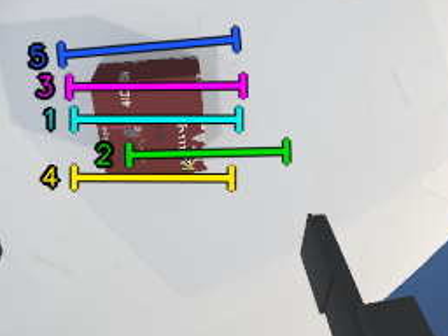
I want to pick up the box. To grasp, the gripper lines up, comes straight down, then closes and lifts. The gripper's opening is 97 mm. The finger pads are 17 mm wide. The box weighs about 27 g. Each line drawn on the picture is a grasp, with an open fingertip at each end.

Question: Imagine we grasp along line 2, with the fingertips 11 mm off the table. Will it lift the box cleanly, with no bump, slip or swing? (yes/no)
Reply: no
